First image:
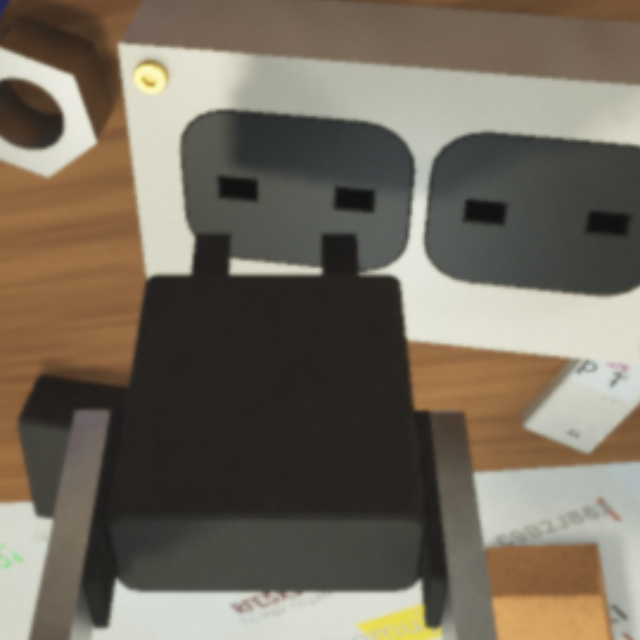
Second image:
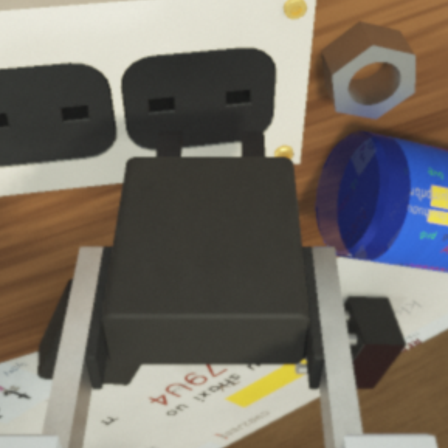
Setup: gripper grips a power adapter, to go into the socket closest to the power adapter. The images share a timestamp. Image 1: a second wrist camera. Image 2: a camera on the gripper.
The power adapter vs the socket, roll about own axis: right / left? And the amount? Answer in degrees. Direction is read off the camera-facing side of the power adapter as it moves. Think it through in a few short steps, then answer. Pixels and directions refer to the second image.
Across its tip, its midline runs from (159, 135) to (264, 135)
Matched to the socket, that would run from (159, 135) to (264, 135)
So it's rolled about 0°
Answer: 0°

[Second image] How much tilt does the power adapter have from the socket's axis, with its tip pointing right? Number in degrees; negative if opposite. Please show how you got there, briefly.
Tip at (211, 135)
50 mm back along its center line: (207, 285)
If it were straight, that would be at (243, 286)
The difference has a component of 34.9 px left
At about 4.62 px/mm, that's 34.9 / 4.62 = 7.6 mm
Its tail end leans asin(7.6 / 50) = 9° that way, so its tip points right
Answer: 9

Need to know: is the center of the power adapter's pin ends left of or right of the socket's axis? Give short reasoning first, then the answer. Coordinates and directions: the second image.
Tip at (211, 135), socket at (200, 101)
Gap along the axis ≈ 14.3 mm
Pushed straight in, it lands at (204, 102)
Its miss has a component of 4.1 px right
Scale that way ≈ 3.52 px/mm
Offset = 4.1 / 3.52 = 1.2 mm
Answer: right

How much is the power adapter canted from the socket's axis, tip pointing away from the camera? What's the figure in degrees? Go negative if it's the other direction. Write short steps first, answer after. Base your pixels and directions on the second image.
If it were straight, the power adapter would be seen about 42° from end-on
It's seen about 40° from end-on
Its tail end leans 42 - 40 = 2° towards the camera, so its tip points away from the camera
Answer: 2
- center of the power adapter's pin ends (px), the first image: (276, 240)
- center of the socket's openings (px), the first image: (295, 194)
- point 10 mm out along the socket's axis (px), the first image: (286, 227)
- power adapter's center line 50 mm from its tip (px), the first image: (269, 470)
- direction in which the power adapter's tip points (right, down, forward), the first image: [0.00, -0.66, 0.75]
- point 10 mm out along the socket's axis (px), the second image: (205, 124)
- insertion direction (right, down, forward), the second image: [-0.16, -0.67, 0.72]
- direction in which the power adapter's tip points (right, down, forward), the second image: [0.00, -0.66, 0.75]
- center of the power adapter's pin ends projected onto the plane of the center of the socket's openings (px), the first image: (289, 192)
